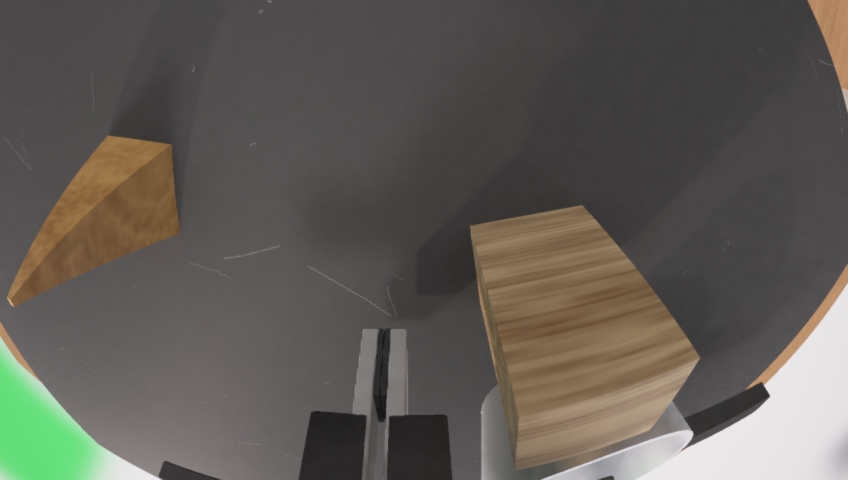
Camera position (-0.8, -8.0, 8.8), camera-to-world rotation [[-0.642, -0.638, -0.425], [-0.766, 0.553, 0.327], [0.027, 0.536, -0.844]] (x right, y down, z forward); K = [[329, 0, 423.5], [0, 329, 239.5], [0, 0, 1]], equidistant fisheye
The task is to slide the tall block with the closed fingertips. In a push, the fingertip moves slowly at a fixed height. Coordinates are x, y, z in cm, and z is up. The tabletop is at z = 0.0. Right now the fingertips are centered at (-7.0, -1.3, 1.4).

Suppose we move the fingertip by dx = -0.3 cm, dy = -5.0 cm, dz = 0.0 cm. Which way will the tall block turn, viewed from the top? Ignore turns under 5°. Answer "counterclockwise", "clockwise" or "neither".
clockwise

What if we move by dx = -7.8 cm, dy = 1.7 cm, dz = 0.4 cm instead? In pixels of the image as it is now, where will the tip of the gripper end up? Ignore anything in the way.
(472, 434)

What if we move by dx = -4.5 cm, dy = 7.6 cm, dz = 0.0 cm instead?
(346, 436)

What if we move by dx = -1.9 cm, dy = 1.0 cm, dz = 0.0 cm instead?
(401, 378)

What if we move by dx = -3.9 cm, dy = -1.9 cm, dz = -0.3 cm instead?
(490, 364)
